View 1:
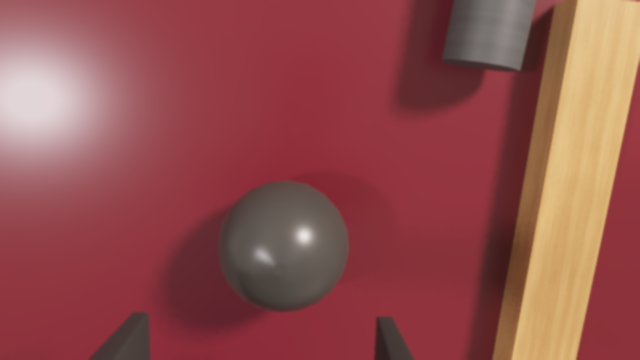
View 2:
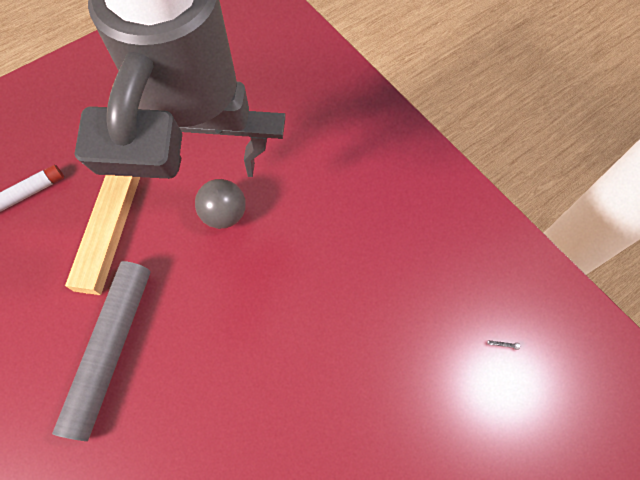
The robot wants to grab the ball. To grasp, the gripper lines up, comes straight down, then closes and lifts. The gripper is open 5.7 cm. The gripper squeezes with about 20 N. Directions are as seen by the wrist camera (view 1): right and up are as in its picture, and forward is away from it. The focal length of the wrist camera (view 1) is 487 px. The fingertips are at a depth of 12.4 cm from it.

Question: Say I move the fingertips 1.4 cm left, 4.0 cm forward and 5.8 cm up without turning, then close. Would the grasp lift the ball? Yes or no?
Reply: No

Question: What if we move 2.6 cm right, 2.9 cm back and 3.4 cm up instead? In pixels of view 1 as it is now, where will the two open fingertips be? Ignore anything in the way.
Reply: (234, 207) and (524, 214)

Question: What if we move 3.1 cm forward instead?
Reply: (183, 304) and (364, 308)

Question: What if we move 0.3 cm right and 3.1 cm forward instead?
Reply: (192, 305) and (372, 308)

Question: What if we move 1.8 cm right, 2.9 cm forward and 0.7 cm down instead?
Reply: (240, 331) and (422, 334)

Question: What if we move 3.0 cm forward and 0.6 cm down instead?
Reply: (183, 325) and (364, 328)

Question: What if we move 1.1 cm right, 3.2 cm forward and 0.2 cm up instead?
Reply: (220, 299) and (398, 303)

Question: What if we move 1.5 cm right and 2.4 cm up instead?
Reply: (210, 240) and (434, 245)
